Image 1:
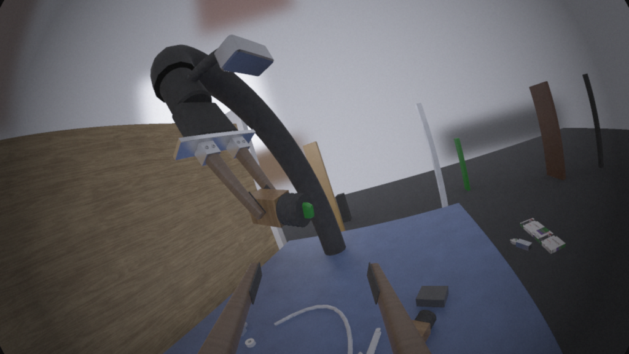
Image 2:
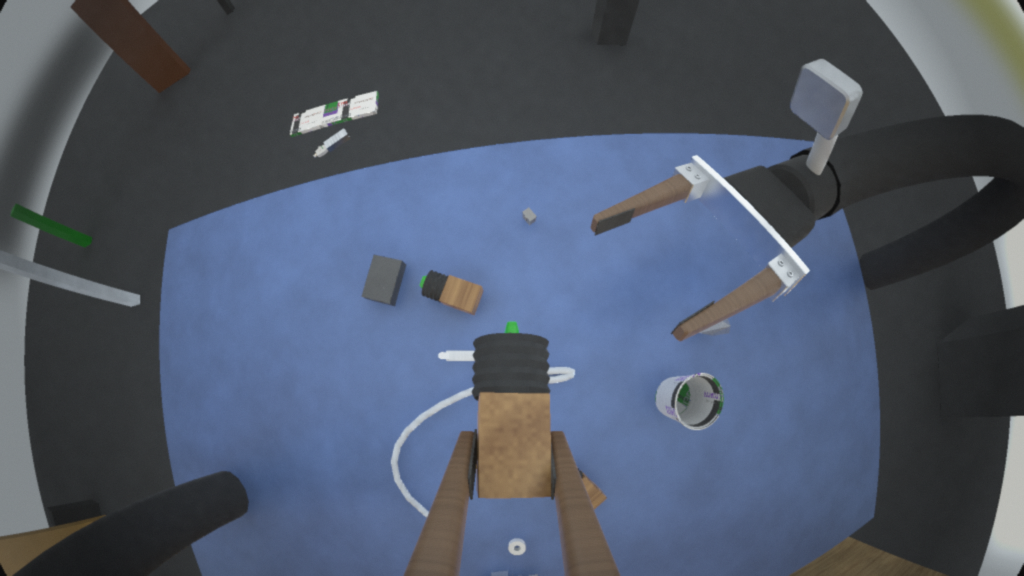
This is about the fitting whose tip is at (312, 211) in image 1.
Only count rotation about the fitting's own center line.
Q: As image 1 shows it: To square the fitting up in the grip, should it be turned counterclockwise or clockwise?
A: Clockwise
